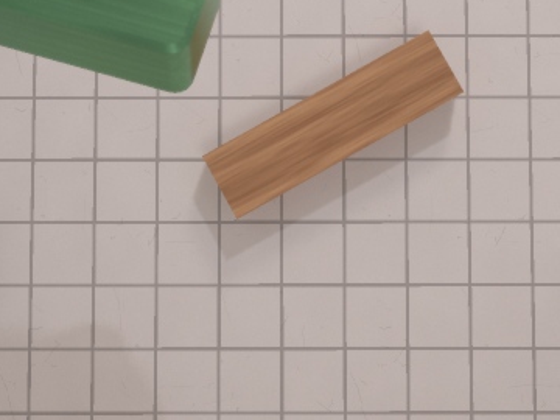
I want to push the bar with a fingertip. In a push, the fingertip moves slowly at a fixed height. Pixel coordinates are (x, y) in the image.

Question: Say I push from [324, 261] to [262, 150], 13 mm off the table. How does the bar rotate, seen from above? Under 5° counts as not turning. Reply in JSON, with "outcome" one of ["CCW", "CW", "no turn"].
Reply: {"outcome": "CW"}
